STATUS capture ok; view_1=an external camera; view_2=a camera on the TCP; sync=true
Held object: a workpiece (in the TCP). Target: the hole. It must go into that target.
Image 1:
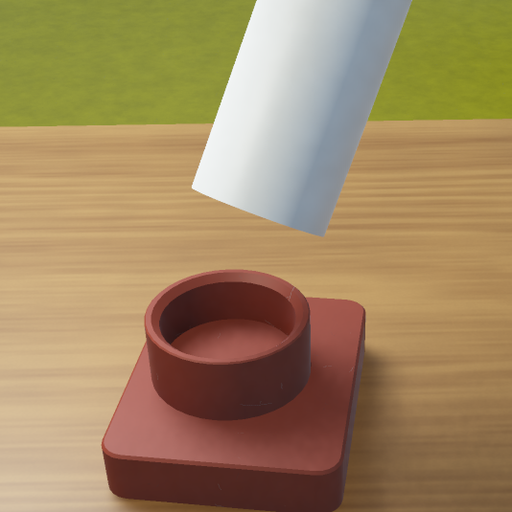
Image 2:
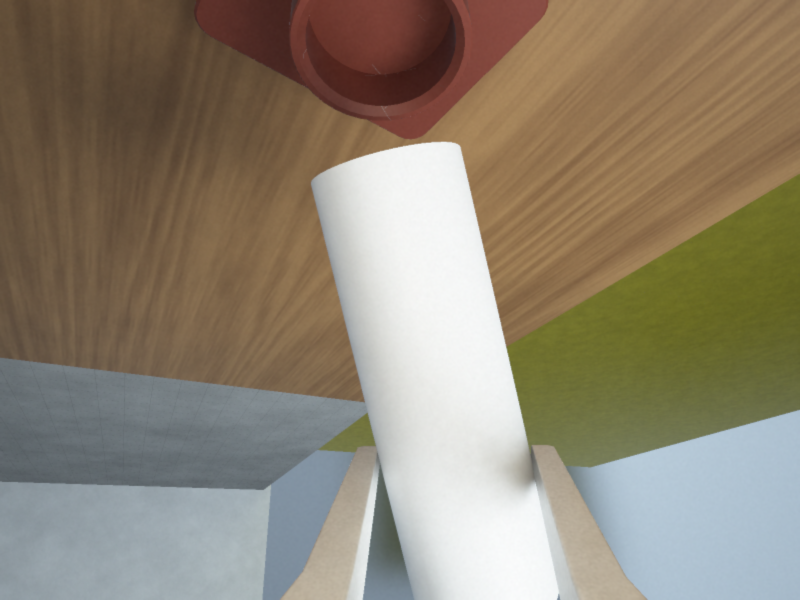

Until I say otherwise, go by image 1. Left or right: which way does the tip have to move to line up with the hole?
left

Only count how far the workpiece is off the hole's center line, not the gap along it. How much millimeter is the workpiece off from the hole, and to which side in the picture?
9.8 mm to the right

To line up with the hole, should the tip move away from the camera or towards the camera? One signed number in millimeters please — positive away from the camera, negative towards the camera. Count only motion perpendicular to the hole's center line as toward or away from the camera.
-4.5

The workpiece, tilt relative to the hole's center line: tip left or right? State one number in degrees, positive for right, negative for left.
-23

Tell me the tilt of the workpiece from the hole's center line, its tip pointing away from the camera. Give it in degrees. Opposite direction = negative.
-26
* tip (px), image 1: [258, 212]
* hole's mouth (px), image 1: [227, 312]
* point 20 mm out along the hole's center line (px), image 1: [222, 249]
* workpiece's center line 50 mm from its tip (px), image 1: [325, 24]
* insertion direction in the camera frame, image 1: [0.01, 0.80, 0.60]
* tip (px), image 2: [385, 167]
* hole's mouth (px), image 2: [381, 51]
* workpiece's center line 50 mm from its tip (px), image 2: [433, 368]
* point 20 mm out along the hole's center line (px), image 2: [383, 107]
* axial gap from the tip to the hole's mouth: 28.1 mm
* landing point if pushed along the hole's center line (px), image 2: [383, 87]
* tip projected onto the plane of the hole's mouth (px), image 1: [262, 301]
